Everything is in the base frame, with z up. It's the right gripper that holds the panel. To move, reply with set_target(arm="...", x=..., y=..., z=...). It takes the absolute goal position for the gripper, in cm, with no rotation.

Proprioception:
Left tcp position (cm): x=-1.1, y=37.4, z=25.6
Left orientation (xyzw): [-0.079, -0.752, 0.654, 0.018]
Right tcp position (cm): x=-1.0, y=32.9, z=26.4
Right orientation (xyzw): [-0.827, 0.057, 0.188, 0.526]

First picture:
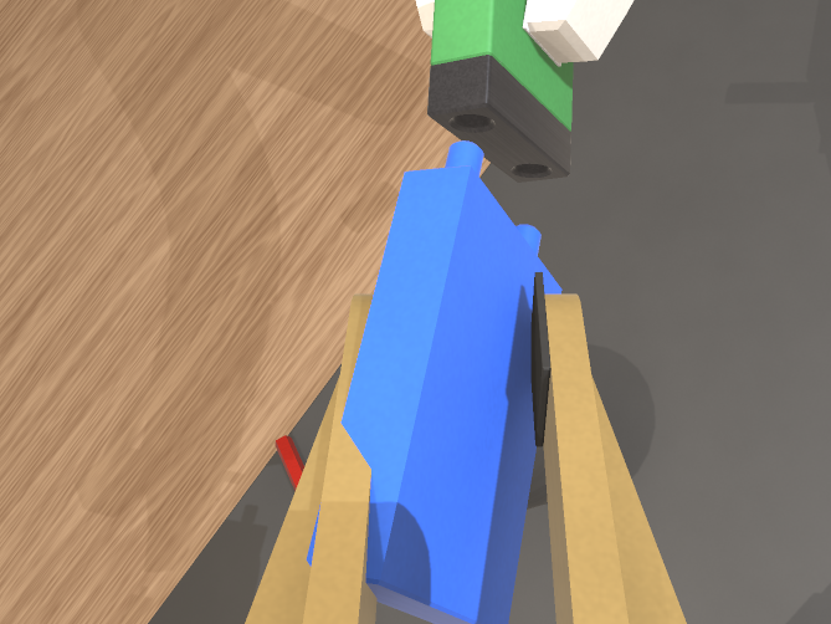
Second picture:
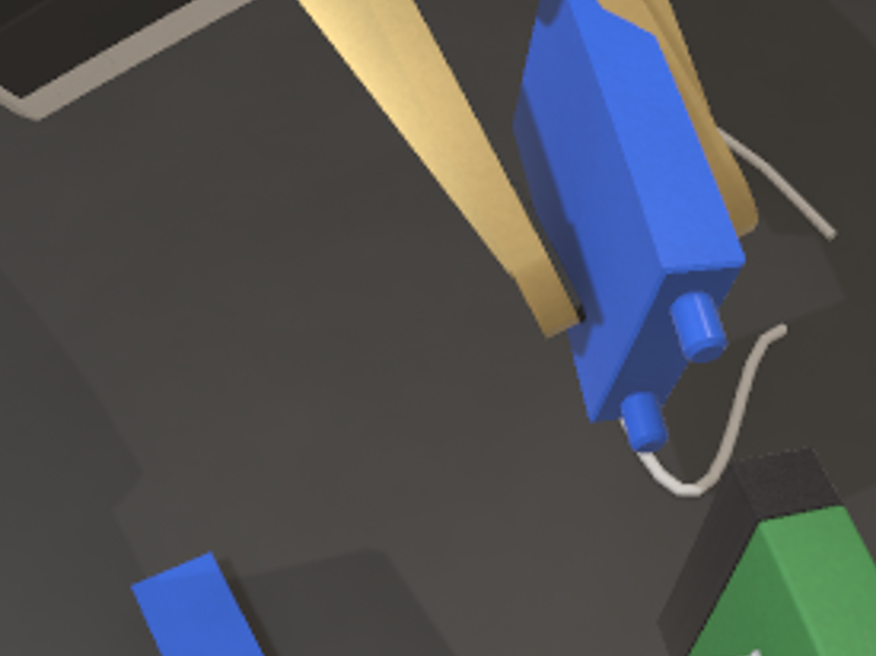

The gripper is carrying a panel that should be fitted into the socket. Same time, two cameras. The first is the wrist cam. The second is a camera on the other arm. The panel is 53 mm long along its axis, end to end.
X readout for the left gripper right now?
-1.1
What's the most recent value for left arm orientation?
[-0.079, -0.752, 0.654, 0.018]
